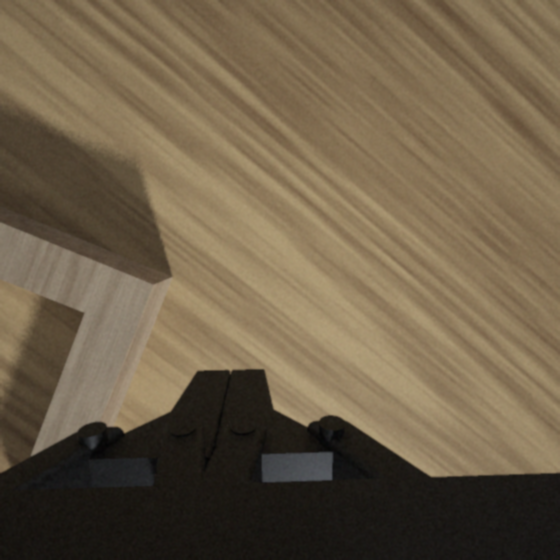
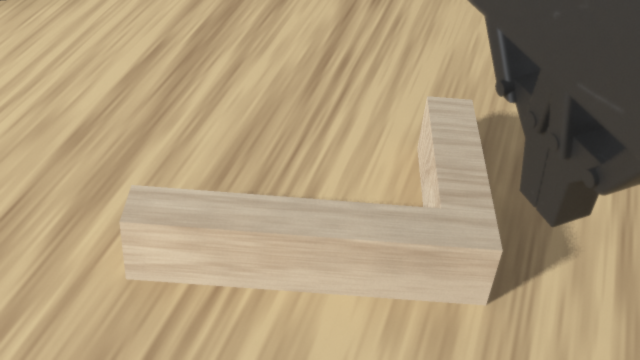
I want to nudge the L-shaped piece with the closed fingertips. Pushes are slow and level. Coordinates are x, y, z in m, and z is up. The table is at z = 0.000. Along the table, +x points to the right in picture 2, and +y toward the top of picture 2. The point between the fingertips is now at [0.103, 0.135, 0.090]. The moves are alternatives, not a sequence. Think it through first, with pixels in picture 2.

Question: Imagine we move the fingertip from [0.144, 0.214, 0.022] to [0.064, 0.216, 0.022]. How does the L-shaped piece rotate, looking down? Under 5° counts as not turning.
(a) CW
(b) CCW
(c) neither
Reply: Center of mass: [364, 219]
Path: [568, 205] to [375, 190]
Looking along the push, its line passes 0.010 m right of the center of mass.
Pushing on the right turns it counterclockwise.
Answer: b

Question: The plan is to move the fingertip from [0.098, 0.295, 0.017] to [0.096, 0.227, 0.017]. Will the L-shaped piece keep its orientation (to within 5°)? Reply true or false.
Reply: Center of mass: [364, 219]
Path: [433, 97] to [446, 187]
Looking along the push, its line passes 0.035 m left of the center of mass.
Pushing on the left turns it clockwise.
Answer: false
